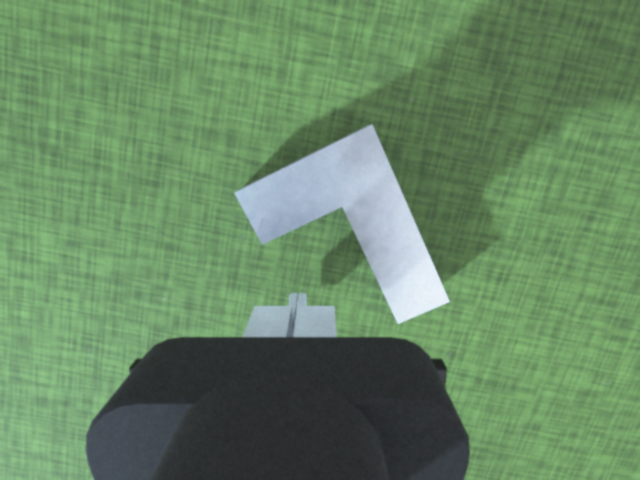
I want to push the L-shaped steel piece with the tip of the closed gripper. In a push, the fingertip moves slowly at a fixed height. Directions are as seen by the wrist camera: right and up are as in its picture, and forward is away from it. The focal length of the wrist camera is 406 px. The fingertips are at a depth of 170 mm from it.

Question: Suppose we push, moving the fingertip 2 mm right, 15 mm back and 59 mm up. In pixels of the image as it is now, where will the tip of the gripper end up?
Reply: (300, 157)

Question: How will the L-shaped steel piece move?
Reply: It slides, and turns clockwise by about 40° (seen from above).

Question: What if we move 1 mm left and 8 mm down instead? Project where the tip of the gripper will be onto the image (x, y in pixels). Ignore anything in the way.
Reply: (295, 324)

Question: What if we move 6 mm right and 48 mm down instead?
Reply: (313, 421)

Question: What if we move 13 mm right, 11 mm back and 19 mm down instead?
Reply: (330, 358)
